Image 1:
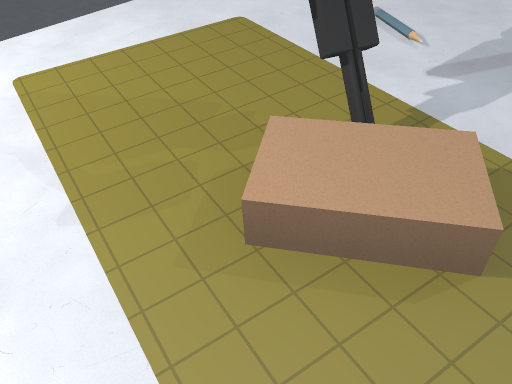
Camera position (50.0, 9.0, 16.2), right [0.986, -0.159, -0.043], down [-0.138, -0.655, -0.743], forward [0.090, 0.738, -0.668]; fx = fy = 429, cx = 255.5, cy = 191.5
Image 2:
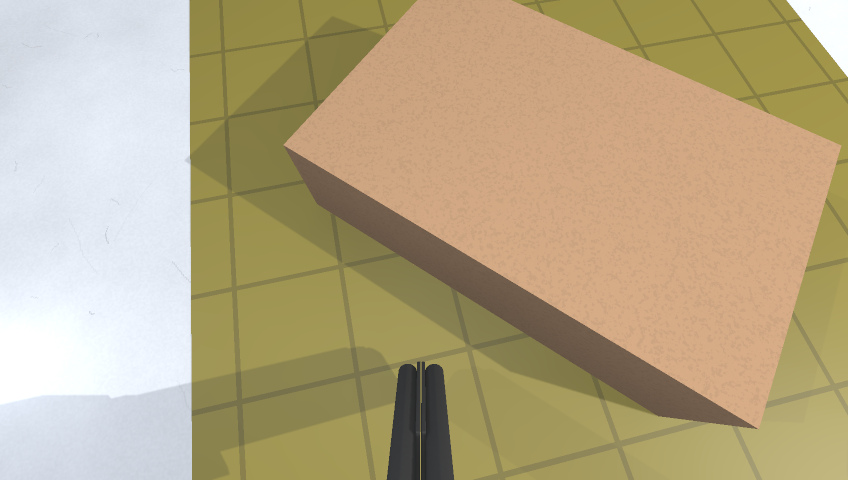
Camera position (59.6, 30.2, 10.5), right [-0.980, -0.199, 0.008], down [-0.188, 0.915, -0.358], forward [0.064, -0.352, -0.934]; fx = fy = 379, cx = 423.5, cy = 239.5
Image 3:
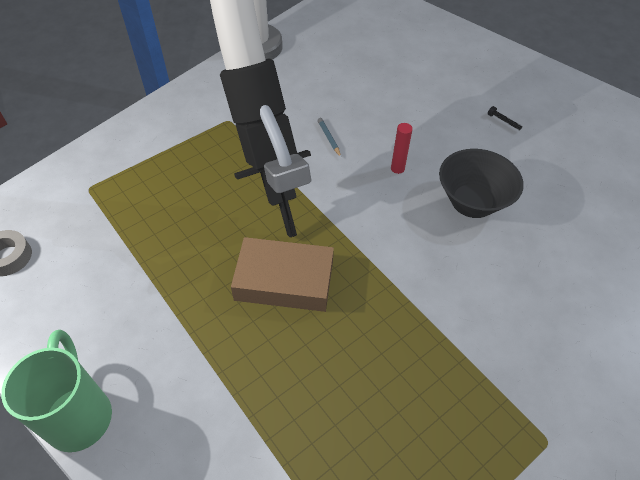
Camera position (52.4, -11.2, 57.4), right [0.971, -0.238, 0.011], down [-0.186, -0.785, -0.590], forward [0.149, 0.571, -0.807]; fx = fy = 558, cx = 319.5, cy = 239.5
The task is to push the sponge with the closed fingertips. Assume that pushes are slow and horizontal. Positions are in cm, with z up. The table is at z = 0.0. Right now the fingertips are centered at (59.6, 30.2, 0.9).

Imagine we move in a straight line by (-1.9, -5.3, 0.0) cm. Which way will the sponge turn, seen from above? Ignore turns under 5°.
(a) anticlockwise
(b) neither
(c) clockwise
b

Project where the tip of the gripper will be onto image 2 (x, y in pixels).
(525, 204)

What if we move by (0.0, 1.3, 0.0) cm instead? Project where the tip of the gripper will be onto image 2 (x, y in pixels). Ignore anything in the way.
(408, 448)

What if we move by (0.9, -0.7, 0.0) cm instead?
(391, 348)

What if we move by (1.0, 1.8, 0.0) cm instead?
(358, 462)
